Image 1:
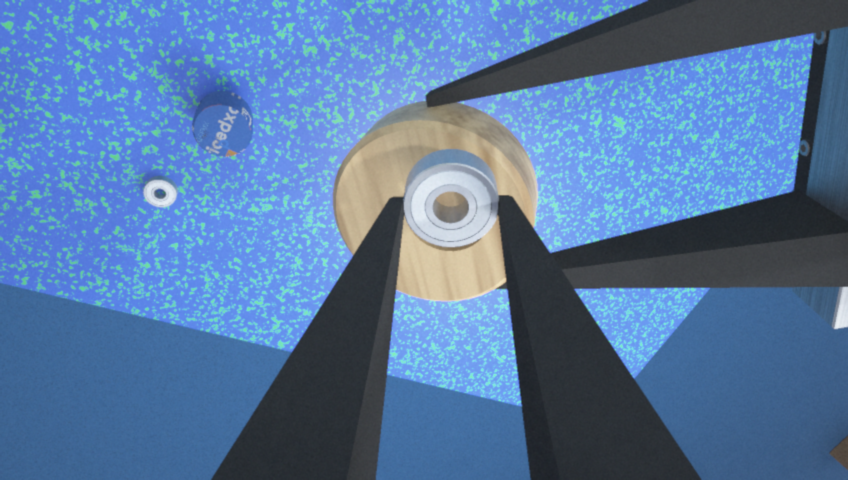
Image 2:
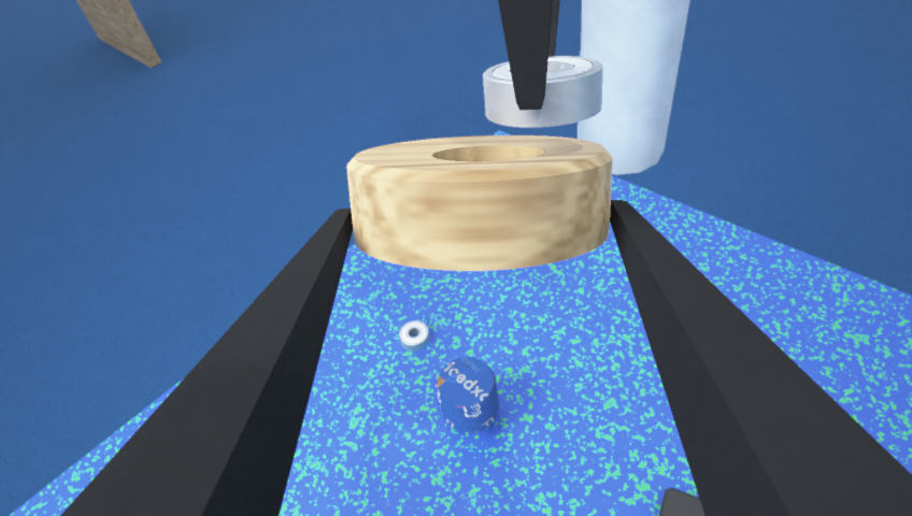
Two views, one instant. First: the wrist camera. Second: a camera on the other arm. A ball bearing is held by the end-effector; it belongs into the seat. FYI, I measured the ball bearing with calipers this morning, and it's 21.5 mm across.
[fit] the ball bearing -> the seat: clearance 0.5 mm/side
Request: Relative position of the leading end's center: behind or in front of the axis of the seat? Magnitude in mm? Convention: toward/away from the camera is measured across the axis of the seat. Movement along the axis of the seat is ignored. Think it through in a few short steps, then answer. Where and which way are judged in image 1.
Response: Image 1: leading end at [450, 191], seat at [445, 214]
Image 2: leading end at [542, 110], seat at [487, 152]
Let g be the gap along the axis, d the offset away from image 1's camera, and s the offset to the right in image 1
s ≈ -1.2 mm
In image 1 it looks -5.5 mm out along the axis: 0.52 g + 0.85 d + 0.01 s = -5.5
In image 2 it looks 7.6 mm out along the axis: 0.99 g + 0.07 d - 0.12 s = 7.6
Solving: g = 8.3 mm, d = -11.6 mm
So: in front, 11.6 mm
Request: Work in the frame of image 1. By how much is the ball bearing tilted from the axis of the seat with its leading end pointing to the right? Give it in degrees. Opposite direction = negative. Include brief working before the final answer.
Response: Leading end at [450, 191]
10 mm back along its center line: [450, 212]
If it were straight, that would be at [441, 211]
The difference has a component of 8.8 px to the right
At about 4.58 px/mm, that's 8.8 / 4.58 = 1.9 mm
Its back end leans asin(1.9 / 10) = 11° that way, so its leading end points to the left
So: -11
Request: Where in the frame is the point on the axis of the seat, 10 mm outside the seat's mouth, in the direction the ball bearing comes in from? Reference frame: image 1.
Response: [437, 234]
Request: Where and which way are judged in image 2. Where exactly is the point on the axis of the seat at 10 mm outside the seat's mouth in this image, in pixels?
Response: [486, 101]
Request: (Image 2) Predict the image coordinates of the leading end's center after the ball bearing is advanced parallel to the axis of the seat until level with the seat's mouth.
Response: [542, 154]
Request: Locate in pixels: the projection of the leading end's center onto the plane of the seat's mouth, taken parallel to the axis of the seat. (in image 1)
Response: [457, 176]
